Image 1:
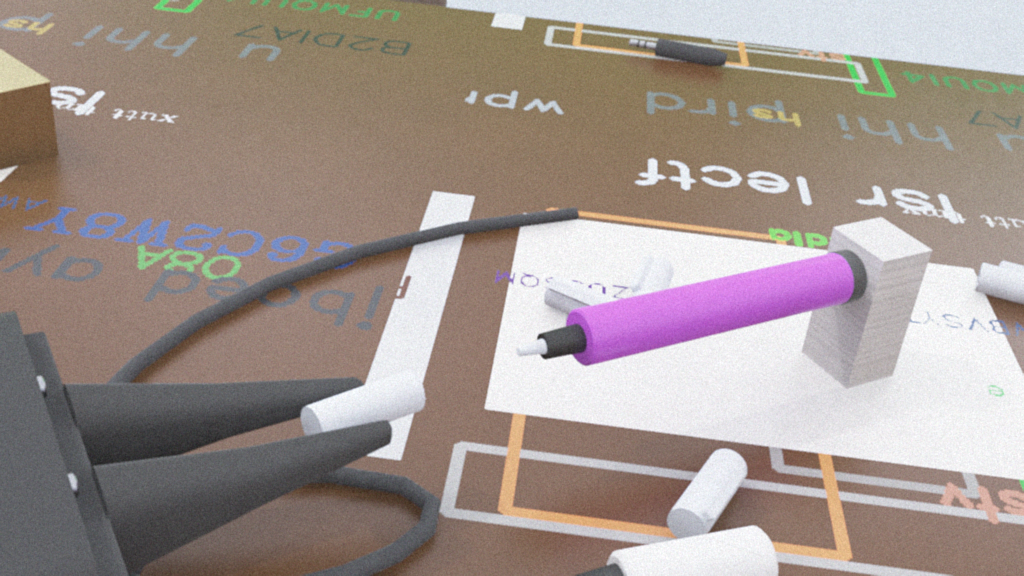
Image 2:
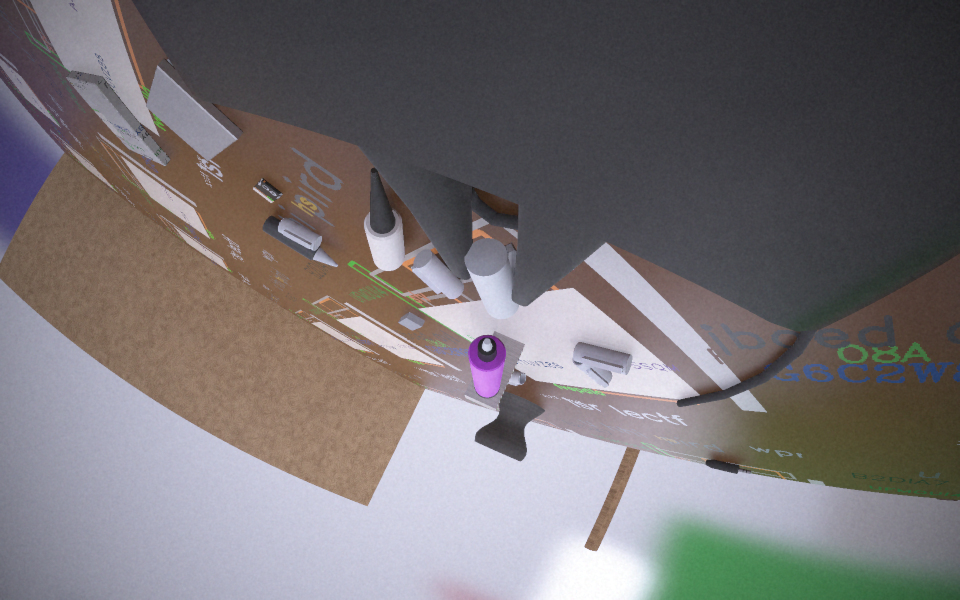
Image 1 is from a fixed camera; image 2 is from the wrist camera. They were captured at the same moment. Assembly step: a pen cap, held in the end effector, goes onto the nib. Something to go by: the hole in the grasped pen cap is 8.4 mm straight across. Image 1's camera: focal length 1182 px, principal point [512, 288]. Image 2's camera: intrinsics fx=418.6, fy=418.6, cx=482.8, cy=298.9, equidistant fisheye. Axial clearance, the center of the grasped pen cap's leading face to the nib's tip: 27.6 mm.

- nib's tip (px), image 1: [518, 352]
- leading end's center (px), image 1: [413, 390]
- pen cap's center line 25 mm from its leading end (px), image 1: [325, 422]
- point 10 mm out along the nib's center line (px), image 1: [483, 360]
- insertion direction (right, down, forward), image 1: [0.88, -0.18, 0.44]
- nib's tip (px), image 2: [487, 341]
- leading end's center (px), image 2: [502, 303]
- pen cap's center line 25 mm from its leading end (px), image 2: [488, 263]
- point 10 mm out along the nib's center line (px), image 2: [487, 334]
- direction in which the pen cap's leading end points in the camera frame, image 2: [0.18, 0.39, 0.90]
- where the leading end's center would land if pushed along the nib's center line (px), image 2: [499, 328]
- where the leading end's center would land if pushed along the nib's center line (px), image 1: [512, 367]
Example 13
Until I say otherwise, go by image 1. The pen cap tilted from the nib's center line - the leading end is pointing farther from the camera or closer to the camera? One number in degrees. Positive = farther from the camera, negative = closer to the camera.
9
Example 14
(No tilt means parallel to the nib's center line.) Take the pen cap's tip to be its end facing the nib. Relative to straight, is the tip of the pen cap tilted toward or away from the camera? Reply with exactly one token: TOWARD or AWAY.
AWAY
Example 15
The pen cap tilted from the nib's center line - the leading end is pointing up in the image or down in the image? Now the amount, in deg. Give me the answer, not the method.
up, 6 degrees
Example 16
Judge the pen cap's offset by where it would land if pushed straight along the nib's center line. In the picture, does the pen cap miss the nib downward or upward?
It misses downward in the picture.
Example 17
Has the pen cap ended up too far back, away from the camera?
Yes
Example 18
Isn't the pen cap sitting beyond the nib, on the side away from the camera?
Yes
